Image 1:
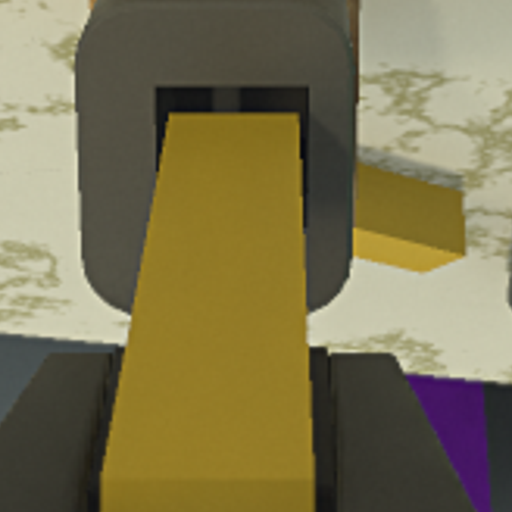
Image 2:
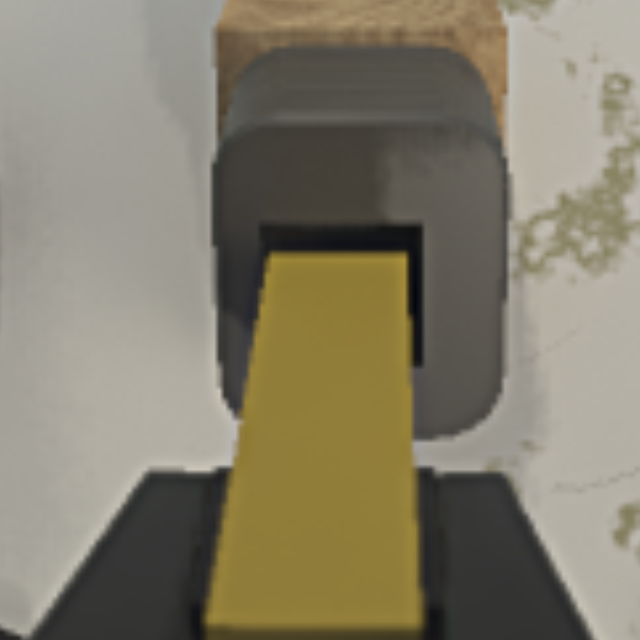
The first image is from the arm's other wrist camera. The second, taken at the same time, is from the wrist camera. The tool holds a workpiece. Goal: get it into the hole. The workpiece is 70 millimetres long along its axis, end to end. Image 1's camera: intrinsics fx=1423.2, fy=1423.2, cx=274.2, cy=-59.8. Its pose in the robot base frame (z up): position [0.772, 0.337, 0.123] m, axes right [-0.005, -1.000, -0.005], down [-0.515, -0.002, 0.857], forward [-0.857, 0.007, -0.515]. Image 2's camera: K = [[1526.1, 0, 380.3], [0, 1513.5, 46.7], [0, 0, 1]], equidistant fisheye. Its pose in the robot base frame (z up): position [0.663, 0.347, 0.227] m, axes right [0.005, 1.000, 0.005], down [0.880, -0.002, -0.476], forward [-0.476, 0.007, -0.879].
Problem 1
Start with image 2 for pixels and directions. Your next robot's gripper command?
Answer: It's lined up and straight, so slide it straight in.
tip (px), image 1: (234, 174)
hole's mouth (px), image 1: (232, 157)
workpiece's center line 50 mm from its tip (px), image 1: (218, 411)
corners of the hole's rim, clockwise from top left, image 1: (154, 86), (309, 86), (308, 227), (157, 226)
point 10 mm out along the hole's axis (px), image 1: (229, 192)
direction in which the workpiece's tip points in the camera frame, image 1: [0.00, -0.26, 0.96]
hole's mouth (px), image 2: (342, 297)
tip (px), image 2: (338, 316)
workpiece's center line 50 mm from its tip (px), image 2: (323, 558)
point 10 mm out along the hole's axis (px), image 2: (341, 333)
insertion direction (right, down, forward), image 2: [-0.01, -0.26, 0.96]
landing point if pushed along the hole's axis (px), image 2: (338, 298)
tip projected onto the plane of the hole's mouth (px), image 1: (235, 157)

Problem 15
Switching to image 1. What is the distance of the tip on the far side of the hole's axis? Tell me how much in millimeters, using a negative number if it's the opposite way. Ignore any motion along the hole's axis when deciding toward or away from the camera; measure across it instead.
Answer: -0.1
